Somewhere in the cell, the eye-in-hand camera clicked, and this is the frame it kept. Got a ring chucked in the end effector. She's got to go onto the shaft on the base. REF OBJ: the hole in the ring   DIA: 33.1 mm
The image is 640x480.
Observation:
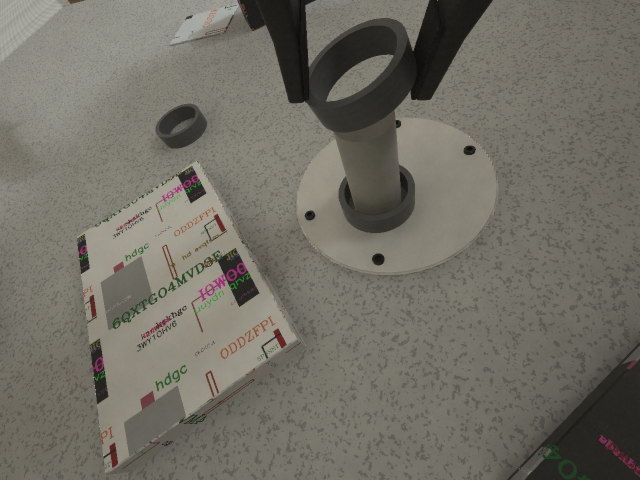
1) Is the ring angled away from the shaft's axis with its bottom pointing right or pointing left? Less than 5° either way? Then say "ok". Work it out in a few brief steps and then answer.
Bottom at [364, 89]
10 mm back along its center line: [352, 67]
If it were straight, that would be at [359, 63]
The difference has a component of 7.8 px left
At about 2.95 px/mm, that's 7.8 / 2.95 = 2.6 mm
Its top leans asin(2.6 / 10) = 15° that way, so its bottom points right
Final answer: right
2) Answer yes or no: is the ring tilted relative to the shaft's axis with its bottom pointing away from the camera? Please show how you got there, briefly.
If it were straight, the ring would be seen about 56° from end-on
It's seen about 55° from end-on
Its top leans 56 - 55 = 1° towards the camera, so its bottom points away from the camera
Final answer: yes
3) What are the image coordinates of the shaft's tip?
[362, 119]
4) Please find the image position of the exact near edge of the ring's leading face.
[371, 126]
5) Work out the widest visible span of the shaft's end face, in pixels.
64 px
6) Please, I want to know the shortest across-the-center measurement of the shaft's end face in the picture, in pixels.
41 px
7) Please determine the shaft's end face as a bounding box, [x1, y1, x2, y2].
[332, 98, 395, 141]
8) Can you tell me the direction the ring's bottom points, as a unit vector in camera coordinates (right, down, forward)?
[0.50, 0.40, 0.76]
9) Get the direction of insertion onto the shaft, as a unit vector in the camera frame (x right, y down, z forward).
[0.26, 0.50, 0.83]
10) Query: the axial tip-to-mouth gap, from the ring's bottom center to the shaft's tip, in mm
12.2 mm
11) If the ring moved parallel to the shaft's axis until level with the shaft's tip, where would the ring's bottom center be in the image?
[368, 116]
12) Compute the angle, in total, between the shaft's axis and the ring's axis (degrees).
15°
